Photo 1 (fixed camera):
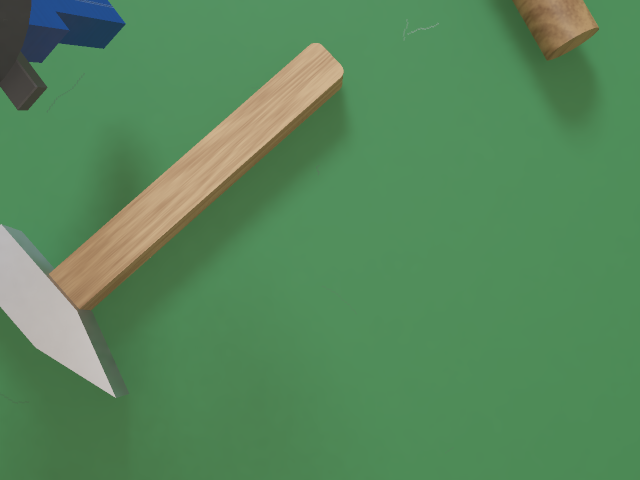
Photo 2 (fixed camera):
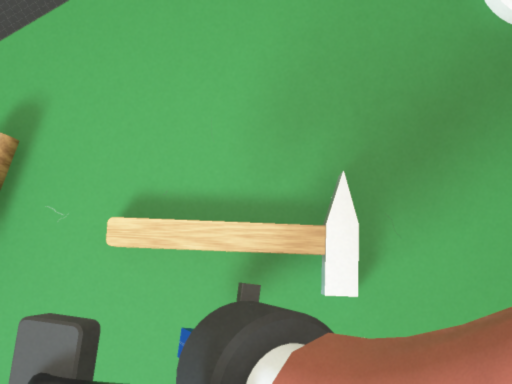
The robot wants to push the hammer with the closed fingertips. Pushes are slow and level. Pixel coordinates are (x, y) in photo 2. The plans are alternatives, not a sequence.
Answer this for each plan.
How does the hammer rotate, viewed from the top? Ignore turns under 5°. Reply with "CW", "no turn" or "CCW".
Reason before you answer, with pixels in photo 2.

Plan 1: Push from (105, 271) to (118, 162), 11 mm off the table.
Center of mass: (326, 244)
Looking along the push, its line passes 168 mm left of the center of mass.
Pushing on the left turns it clockwise.
Answer: CW

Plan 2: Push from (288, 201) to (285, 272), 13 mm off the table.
Center of mass: (326, 244)
Looking along the push, its line passes 31 mm right of the center of mass.
Pushing on the right turns it counterclockwise.
Answer: CCW

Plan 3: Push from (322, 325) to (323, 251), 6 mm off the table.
Center of mass: (326, 244)
Looking along the push, its line passes 2 mm left of the center of mass.
That leaves almost no lever to turn it.
Answer: no turn

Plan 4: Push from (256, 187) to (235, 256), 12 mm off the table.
Center of mass: (326, 244)
Looking along the push, its line passes 65 mm right of the center of mass.
Pushing on the right turns it counterclockwise.
Answer: CCW

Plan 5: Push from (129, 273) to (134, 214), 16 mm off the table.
Center of mass: (326, 244)
Looking along the push, its line passes 149 mm left of the center of mass.
Pushing on the left turns it clockwise.
Answer: CW

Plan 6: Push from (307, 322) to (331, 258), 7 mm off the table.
Center of mass: (326, 244)
Looking along the push, its line passes 8 mm right of the center of mass.
Pushing on the right turns it counterclockwise.
Answer: CCW
